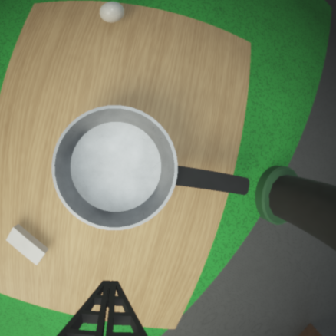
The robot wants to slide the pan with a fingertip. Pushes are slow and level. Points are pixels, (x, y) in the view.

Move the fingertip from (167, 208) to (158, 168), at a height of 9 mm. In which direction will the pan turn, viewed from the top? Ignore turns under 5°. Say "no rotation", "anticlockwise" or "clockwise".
anticlockwise

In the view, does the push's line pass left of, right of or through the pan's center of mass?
Right of it

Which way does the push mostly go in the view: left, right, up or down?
up
